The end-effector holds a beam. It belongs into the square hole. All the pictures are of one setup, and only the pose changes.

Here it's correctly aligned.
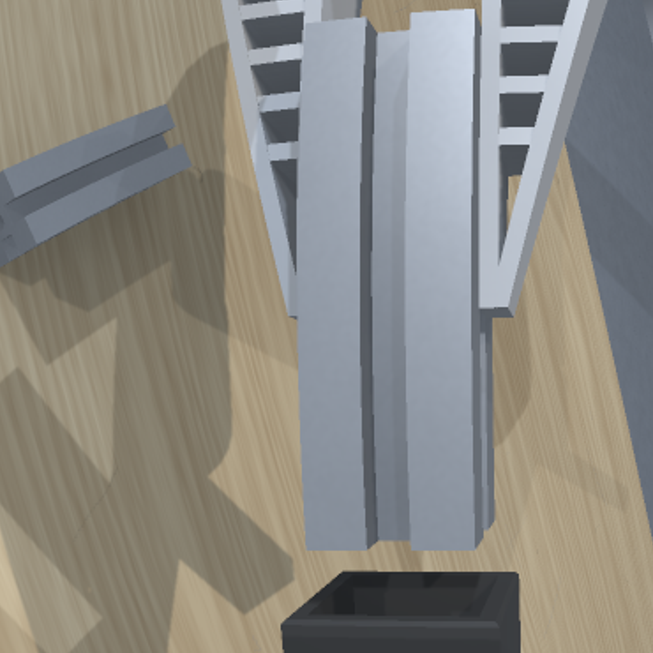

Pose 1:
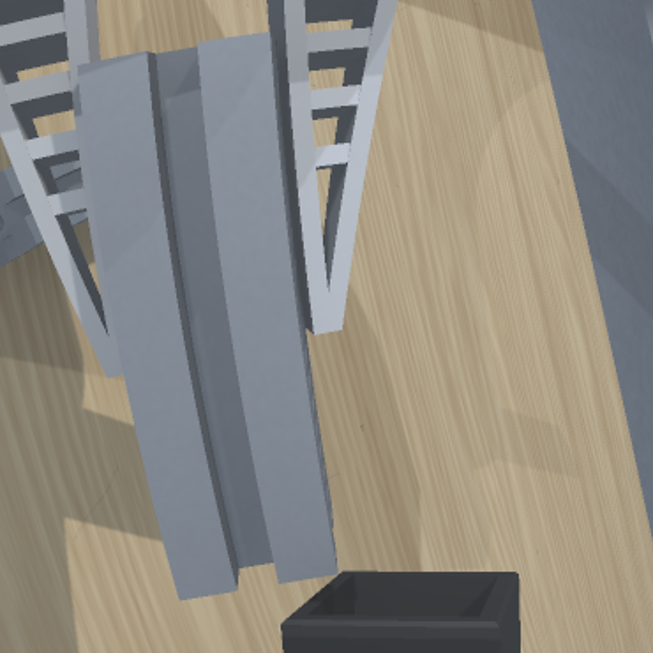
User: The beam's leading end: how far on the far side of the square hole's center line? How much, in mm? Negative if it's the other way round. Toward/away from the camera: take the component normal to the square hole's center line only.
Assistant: 4.7

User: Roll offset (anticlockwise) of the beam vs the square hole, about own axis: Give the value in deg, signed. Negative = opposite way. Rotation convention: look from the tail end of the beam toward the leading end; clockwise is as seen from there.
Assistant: 17
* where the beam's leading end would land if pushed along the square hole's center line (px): (263, 591)
